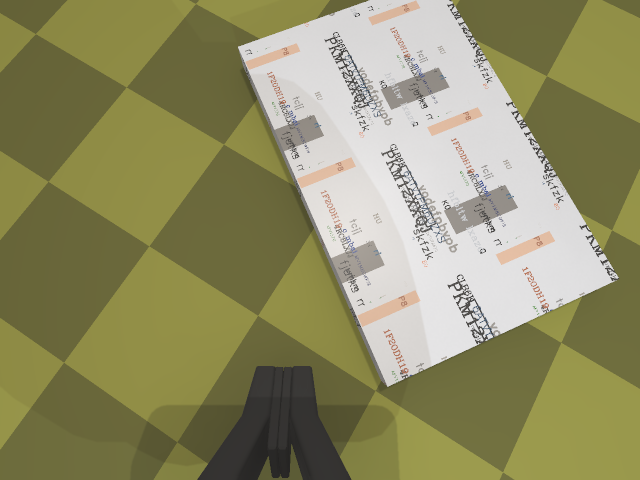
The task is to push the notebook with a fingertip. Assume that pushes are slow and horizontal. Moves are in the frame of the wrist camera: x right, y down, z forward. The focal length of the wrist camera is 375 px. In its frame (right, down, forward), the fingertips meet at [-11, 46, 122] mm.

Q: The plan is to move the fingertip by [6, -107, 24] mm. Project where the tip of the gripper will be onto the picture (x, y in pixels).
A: [306, 84]

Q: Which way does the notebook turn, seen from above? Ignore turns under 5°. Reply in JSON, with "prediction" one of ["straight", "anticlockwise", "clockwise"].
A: {"prediction": "clockwise"}
